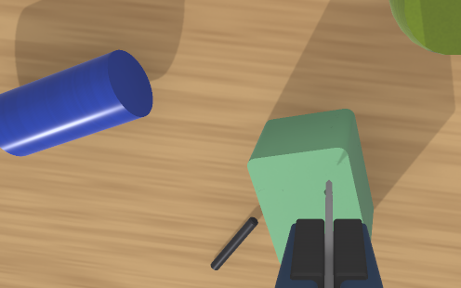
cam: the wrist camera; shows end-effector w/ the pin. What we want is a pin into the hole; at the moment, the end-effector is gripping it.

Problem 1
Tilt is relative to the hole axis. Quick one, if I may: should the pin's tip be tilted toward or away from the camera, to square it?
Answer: Toward
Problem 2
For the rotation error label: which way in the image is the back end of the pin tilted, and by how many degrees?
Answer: Right, 5°
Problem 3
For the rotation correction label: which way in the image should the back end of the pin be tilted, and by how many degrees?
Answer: Left, 5°
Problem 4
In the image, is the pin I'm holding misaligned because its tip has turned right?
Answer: No
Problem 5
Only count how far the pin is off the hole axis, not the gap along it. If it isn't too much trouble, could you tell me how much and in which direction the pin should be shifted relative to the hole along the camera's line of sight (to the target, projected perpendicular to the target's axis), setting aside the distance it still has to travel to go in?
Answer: 6.7 mm away from the camera
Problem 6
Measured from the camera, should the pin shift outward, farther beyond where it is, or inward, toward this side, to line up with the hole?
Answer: Outward
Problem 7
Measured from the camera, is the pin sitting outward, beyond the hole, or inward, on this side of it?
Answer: Inward
